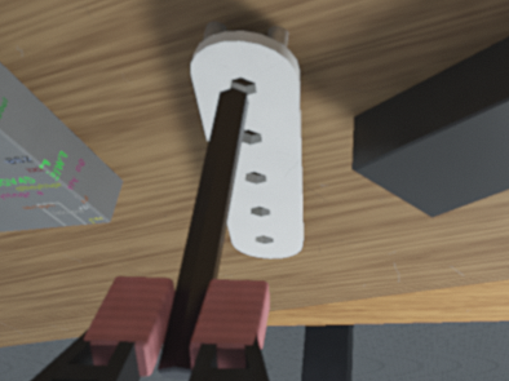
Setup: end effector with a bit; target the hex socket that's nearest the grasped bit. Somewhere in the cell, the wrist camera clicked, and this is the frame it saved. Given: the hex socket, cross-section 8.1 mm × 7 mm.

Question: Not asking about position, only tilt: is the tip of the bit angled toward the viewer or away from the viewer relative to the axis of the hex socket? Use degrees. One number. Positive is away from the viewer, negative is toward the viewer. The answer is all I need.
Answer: 0
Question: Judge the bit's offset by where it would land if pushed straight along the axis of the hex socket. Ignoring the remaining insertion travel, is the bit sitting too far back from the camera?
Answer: No.
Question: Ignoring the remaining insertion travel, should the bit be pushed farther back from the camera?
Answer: Yes.
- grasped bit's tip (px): (234, 95)
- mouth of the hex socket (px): (242, 86)
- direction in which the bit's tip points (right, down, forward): [0.01, -0.79, 0.61]
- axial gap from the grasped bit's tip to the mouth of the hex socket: 8.6 mm
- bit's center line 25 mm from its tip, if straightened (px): (215, 189)
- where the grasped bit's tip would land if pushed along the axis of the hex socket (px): (240, 68)
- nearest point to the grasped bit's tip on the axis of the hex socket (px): (237, 114)
